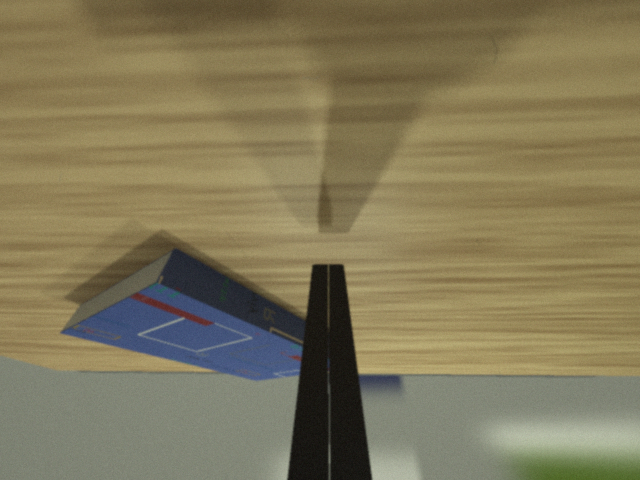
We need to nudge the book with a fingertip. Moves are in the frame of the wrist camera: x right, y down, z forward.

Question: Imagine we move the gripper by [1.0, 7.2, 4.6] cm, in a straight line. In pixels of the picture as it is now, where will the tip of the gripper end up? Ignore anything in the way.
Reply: [340, 373]

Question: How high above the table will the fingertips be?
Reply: 4.0 cm

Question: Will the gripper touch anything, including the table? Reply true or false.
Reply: false
